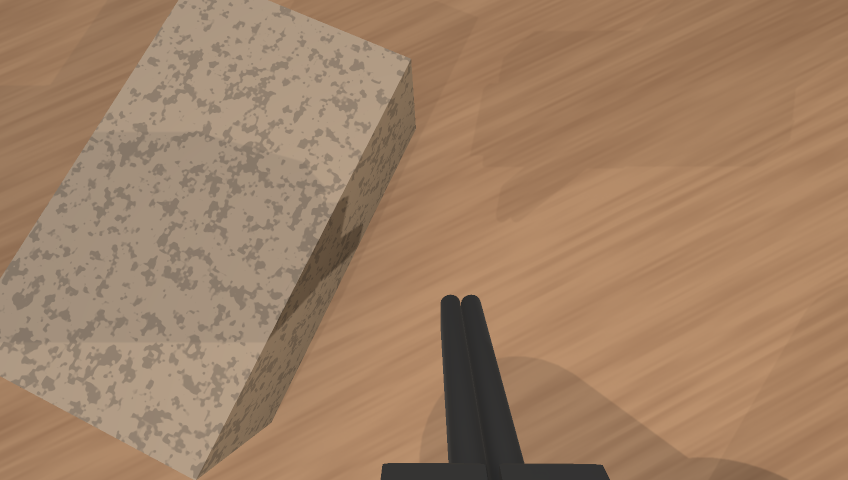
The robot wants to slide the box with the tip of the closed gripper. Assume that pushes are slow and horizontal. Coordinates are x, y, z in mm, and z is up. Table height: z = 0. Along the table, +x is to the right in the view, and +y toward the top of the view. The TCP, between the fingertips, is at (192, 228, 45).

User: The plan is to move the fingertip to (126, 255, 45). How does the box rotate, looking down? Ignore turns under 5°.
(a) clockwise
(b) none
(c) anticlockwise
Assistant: b
